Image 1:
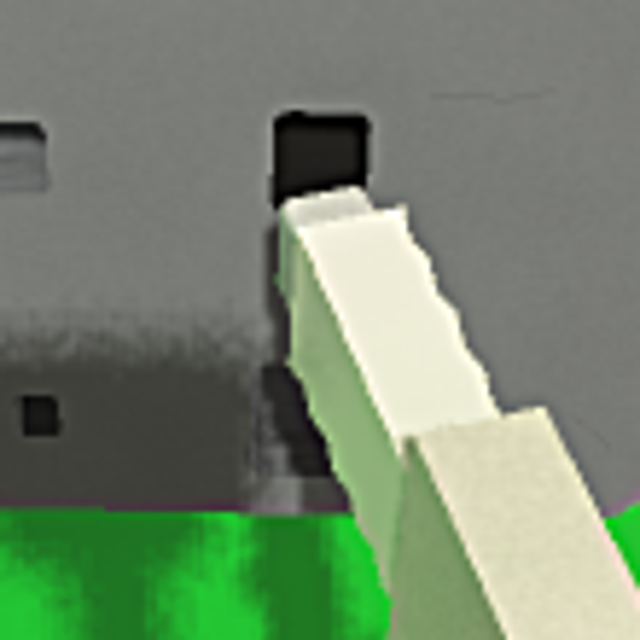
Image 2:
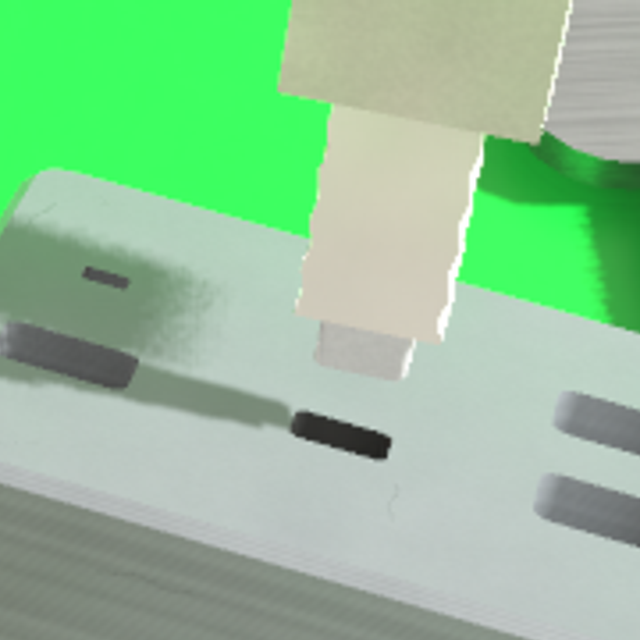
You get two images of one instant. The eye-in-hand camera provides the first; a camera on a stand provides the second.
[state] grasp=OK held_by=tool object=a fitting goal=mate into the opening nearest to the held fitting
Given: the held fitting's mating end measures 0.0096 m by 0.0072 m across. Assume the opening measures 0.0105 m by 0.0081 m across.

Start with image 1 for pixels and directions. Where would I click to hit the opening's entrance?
x=320, y=165
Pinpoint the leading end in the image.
x=319, y=235
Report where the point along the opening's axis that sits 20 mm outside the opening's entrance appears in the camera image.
x=321, y=322
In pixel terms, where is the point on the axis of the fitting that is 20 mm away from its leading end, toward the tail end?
x=401, y=414
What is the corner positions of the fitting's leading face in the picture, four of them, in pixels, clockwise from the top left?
x=280, y=200, x=362, y=185, x=355, y=268, x=277, y=284
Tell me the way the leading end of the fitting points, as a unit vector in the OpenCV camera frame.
[-0.28, -0.77, 0.57]
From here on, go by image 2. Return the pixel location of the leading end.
x=364, y=354
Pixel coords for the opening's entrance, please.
x=340, y=435
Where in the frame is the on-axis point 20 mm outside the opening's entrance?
x=395, y=257
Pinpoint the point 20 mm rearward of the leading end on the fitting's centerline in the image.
x=394, y=196
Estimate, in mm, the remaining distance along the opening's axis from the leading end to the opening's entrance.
9.1 mm
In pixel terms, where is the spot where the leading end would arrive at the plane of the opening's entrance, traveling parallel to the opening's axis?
x=339, y=434
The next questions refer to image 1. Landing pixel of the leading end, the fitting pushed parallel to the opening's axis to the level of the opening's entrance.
x=318, y=166
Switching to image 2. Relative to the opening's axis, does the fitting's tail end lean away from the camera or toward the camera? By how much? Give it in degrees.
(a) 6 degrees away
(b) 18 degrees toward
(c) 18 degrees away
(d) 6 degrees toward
b
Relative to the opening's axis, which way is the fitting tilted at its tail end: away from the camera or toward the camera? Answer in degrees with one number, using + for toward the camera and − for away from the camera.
18
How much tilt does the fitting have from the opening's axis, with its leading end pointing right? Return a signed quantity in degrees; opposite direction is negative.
5
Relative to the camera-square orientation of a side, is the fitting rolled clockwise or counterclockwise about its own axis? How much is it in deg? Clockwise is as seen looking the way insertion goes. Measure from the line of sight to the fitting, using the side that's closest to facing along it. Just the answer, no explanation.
3 degrees clockwise
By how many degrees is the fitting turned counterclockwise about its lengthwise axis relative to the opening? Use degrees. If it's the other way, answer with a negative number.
0
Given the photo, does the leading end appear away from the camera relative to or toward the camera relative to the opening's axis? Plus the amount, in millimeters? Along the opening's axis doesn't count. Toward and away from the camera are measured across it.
0.1 mm away
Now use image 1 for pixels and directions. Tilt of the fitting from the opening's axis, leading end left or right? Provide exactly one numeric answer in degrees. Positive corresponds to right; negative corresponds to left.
-18
